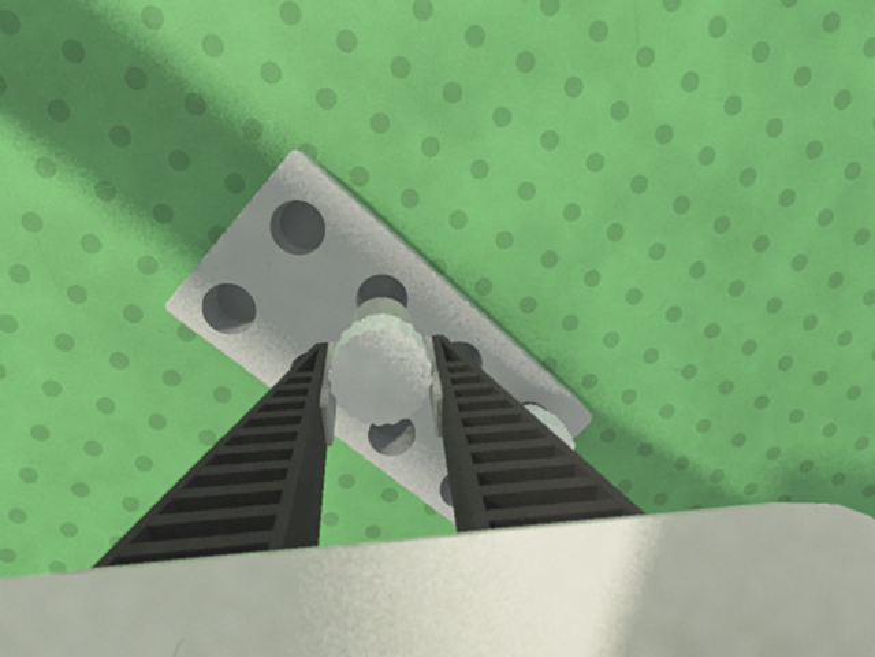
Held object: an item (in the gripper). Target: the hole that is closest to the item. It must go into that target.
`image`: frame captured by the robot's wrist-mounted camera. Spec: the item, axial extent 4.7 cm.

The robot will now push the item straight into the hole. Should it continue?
Yes. It's lined up and straight, so slide it straight in.
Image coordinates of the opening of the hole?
(382, 299)
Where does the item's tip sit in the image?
(381, 326)
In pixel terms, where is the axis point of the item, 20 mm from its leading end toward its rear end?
(381, 345)
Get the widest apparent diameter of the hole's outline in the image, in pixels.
52
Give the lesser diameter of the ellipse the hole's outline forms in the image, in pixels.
50
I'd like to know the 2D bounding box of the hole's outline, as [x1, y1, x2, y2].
[356, 274, 407, 324]
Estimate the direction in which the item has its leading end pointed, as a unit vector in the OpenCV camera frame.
[-0.10, -0.27, 0.96]
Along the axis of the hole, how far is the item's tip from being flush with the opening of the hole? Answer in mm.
Hard to tell from nearly end-on: probably 36 to 58 mm. A side view would settle it.
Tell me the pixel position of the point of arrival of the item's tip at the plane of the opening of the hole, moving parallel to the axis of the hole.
(382, 300)
